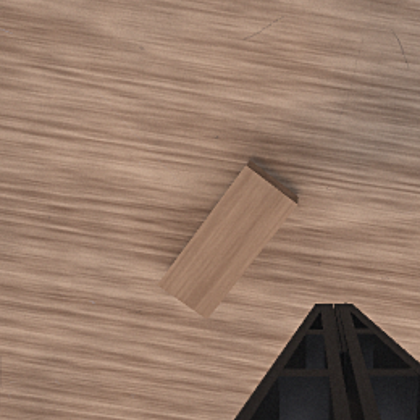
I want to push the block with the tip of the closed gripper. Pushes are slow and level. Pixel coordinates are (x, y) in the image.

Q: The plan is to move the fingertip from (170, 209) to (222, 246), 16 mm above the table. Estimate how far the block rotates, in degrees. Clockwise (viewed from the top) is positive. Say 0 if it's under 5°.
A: -24
